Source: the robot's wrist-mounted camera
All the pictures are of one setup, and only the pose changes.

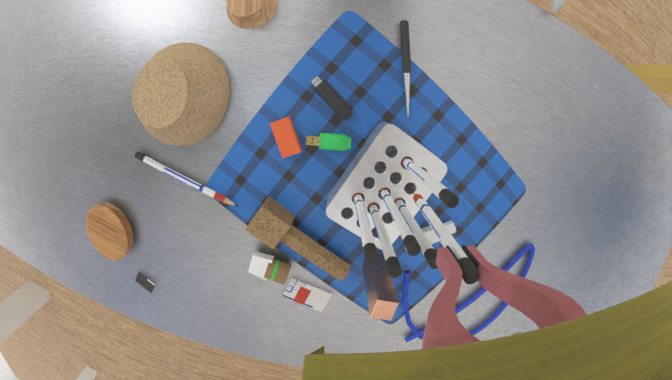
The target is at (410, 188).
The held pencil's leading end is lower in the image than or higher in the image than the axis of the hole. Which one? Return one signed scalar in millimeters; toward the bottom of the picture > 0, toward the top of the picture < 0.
0.4
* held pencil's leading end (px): (413, 192)
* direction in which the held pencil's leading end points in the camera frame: [0.05, -0.27, 0.96]

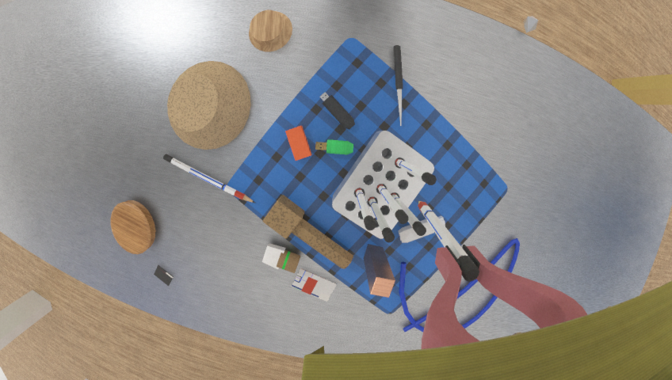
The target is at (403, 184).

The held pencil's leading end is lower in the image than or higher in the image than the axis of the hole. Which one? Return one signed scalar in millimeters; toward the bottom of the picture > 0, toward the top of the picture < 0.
2.8
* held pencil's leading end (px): (418, 201)
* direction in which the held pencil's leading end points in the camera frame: [0.09, -0.20, 0.98]

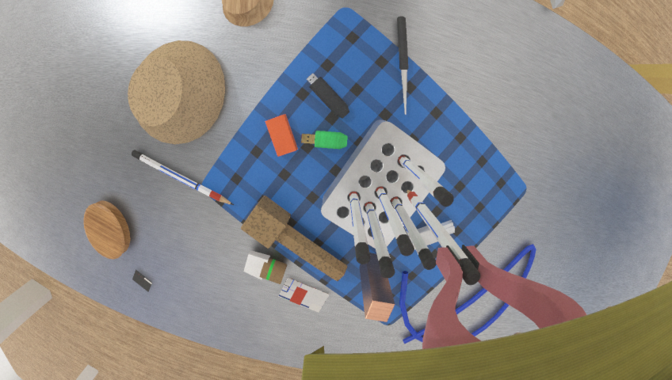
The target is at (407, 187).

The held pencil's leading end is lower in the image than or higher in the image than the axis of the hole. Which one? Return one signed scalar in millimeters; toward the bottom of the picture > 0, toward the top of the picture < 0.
0.3
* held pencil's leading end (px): (407, 189)
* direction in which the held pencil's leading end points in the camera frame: [0.00, -0.29, 0.96]

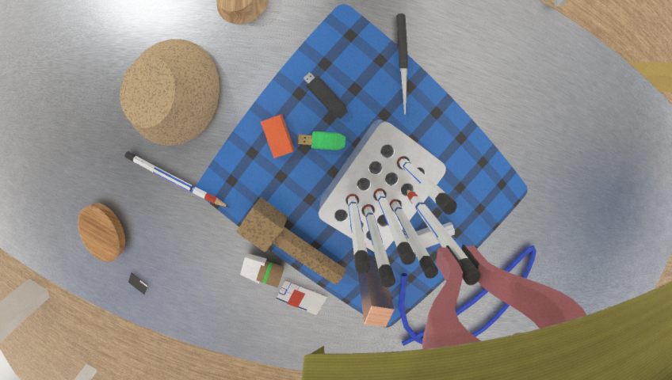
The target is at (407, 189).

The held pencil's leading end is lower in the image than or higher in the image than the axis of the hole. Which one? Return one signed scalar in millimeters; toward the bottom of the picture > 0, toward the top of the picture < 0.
0.0
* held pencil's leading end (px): (407, 189)
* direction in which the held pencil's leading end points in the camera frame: [0.00, -0.29, 0.96]

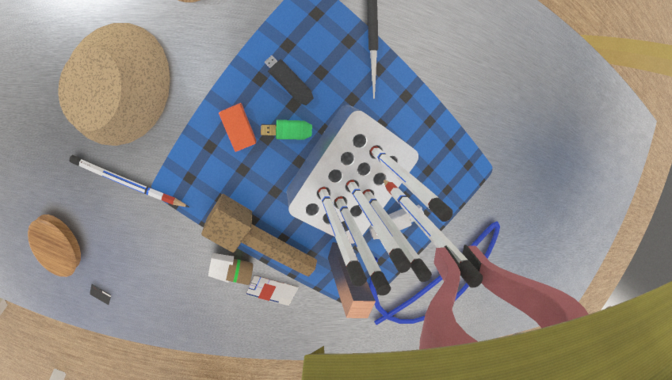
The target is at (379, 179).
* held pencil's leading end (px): (383, 179)
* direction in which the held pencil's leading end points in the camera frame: [-0.18, -0.37, 0.91]

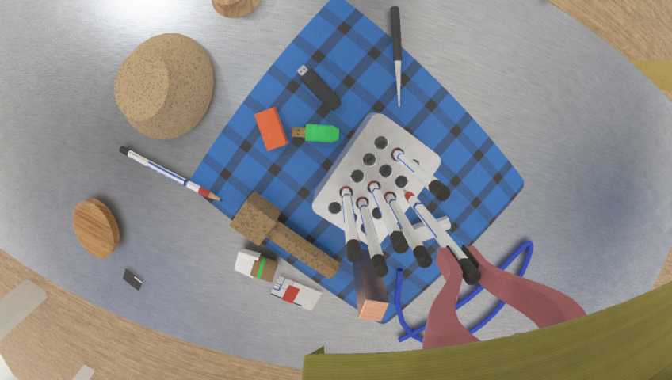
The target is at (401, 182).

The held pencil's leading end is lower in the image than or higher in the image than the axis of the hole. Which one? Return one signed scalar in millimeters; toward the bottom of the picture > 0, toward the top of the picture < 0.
6.7
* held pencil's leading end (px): (404, 190)
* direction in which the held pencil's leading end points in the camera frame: [-0.02, -0.29, 0.96]

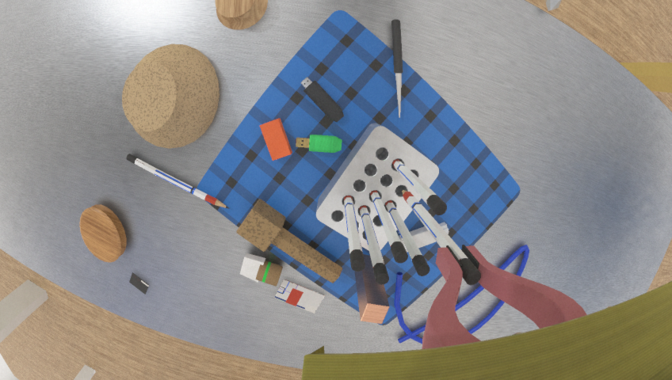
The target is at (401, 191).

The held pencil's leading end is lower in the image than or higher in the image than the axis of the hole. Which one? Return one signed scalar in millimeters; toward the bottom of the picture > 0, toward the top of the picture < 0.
-3.5
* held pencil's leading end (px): (402, 190)
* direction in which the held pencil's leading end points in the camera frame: [-0.03, -0.29, 0.96]

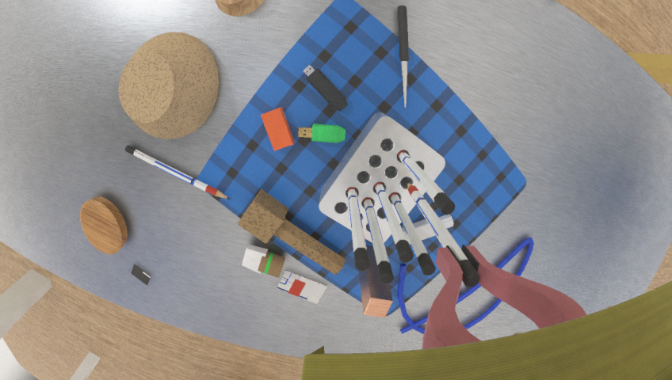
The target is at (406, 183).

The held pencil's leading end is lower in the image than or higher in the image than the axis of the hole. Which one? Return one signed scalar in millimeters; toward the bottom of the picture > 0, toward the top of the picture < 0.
-1.2
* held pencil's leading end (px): (407, 183)
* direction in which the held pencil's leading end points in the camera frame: [0.00, -0.34, 0.94]
